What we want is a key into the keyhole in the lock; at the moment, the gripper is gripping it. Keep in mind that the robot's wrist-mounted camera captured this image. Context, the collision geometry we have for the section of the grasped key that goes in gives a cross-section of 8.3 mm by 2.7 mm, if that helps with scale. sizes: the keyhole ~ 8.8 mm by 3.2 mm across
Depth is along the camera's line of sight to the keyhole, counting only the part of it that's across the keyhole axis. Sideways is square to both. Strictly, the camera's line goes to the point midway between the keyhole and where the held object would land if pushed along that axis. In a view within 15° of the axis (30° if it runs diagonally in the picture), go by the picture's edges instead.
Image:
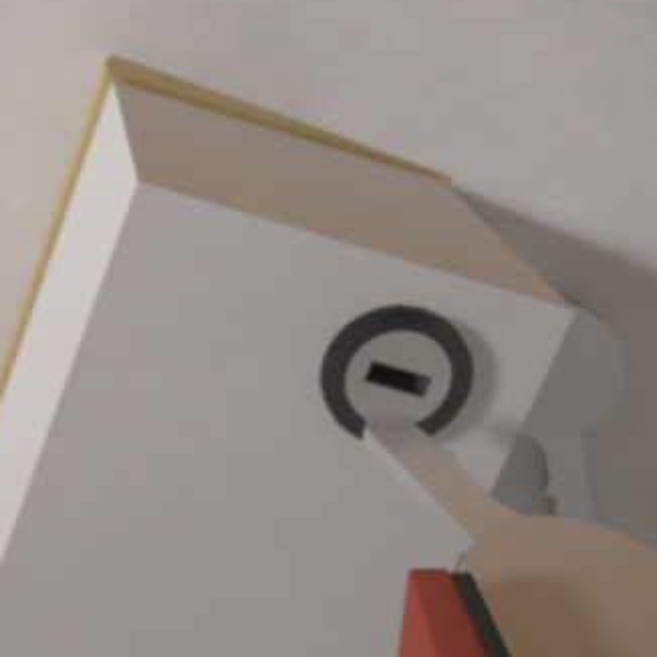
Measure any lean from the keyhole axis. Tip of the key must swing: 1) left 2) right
2

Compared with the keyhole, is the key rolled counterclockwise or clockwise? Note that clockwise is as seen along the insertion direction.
counterclockwise

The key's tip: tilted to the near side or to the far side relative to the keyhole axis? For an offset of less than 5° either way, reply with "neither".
near side

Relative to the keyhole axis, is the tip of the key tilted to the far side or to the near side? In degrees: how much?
near side, 15°

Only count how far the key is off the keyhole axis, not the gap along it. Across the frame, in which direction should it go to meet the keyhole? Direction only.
right

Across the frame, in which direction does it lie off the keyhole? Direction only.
left

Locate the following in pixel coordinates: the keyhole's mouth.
(398, 379)

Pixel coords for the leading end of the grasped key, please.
(375, 412)

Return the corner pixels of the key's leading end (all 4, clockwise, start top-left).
(368, 406), (384, 401), (381, 419), (366, 423)

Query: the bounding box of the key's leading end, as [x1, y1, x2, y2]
[366, 401, 384, 423]

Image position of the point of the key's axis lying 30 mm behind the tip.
(564, 598)

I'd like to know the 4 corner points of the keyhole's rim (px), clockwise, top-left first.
(372, 360), (432, 377), (423, 398), (363, 380)

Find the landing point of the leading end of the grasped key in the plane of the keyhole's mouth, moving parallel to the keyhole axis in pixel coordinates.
(363, 392)

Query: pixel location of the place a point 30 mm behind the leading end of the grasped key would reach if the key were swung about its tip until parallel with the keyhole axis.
(473, 595)
